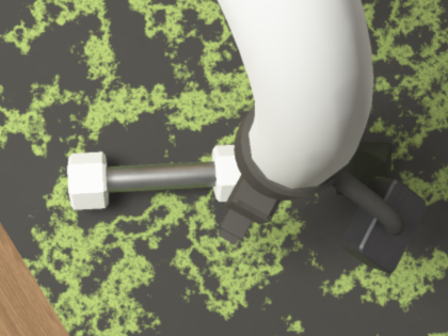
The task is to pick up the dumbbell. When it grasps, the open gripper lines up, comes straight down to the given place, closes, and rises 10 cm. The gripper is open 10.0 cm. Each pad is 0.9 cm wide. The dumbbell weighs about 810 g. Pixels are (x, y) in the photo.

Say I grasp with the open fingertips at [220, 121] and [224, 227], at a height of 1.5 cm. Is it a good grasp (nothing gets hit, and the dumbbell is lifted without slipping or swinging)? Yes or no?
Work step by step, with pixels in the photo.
Way in: clear.
The fingers overlap it by 3.0 cm from their tips.
Width at the pads: 5.2 cm
Once gripped, the pads press on it head-on.
Weight: about 810 g
Center of mass: [160, 176], 5.8 cm horizontally from the middle of where it's gripped
That's more twist than the pads can resist.
Answer: No
